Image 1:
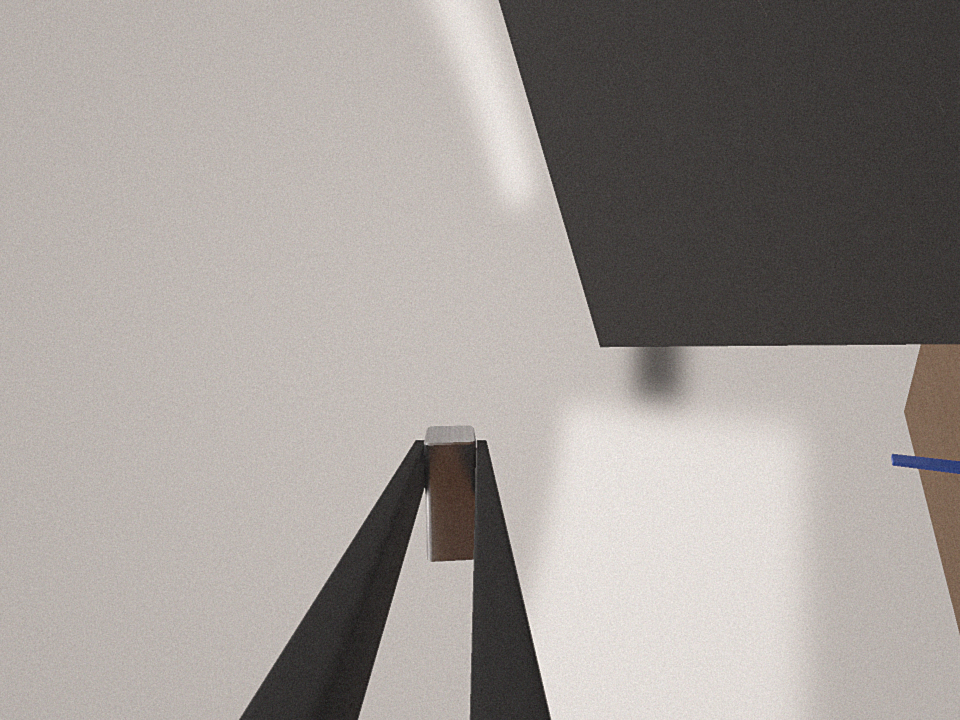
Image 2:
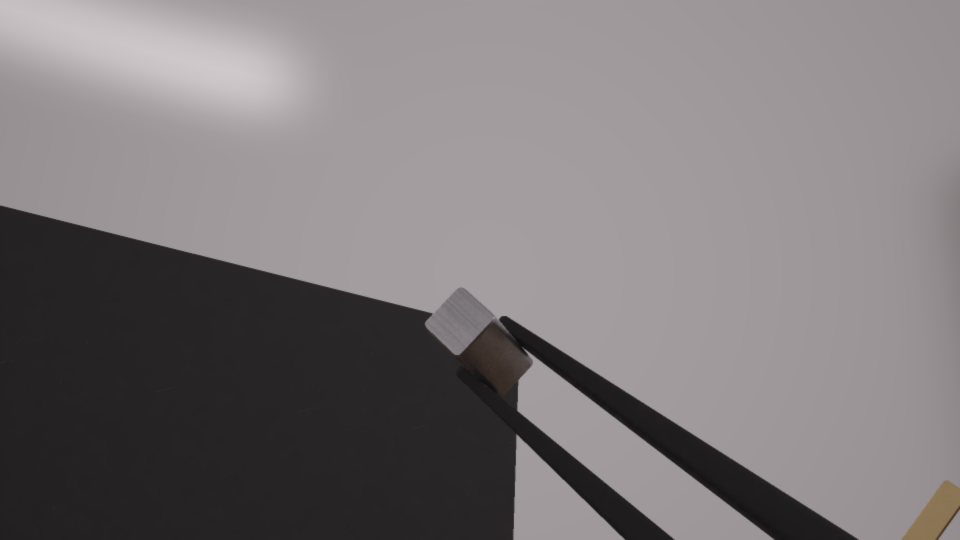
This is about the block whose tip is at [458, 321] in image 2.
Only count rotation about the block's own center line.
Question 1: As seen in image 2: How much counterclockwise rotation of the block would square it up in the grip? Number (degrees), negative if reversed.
4.1
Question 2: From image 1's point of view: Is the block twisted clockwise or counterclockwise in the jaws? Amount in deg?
Counterclockwise, 4.1°
